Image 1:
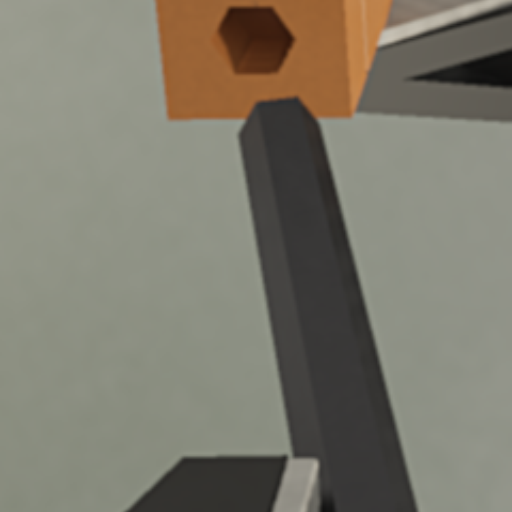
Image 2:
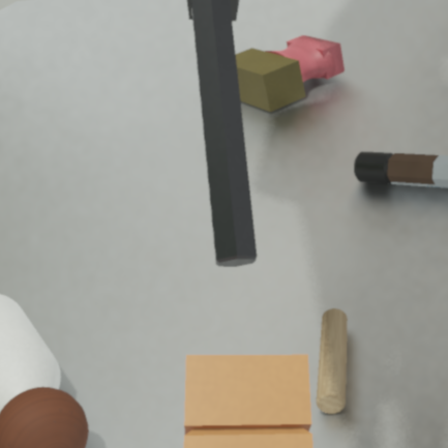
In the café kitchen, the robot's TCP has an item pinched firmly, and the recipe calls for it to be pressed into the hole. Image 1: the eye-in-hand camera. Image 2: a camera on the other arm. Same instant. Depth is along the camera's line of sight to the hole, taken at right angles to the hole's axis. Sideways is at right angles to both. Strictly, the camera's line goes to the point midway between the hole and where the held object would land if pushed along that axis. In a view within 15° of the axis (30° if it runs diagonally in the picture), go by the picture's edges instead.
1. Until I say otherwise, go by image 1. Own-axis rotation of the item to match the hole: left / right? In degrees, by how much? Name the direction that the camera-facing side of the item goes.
left, 1°
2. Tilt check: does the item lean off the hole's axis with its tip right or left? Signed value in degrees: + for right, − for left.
-17
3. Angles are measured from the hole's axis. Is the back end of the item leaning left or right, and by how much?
Right, 17°
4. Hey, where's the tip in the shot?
(278, 126)
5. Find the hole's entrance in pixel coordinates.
(253, 40)
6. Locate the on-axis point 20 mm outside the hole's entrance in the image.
(185, 169)
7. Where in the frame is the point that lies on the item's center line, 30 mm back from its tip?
(342, 426)
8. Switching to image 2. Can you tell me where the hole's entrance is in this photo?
(244, 377)
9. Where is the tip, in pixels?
(236, 263)
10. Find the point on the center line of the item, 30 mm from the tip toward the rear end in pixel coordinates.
(212, 23)
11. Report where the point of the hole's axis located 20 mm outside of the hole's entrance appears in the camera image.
(242, 222)
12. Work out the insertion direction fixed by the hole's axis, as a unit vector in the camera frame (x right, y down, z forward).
[0.04, 0.86, -0.50]
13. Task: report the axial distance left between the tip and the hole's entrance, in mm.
12.2 mm
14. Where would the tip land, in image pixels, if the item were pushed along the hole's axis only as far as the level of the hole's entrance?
(237, 364)
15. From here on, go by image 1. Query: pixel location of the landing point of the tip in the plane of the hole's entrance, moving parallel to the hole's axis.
(311, 52)
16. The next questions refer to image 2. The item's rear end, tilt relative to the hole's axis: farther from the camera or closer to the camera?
closer
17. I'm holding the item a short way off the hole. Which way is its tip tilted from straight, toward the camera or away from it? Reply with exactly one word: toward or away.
away
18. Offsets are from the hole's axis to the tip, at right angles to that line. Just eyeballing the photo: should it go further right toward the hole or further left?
It should go further right.
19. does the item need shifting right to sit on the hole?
yes
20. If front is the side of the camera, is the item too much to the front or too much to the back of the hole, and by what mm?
Too much to the front, 4.1 mm.
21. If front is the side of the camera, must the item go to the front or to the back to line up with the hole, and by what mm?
To the back, 4.1 mm.
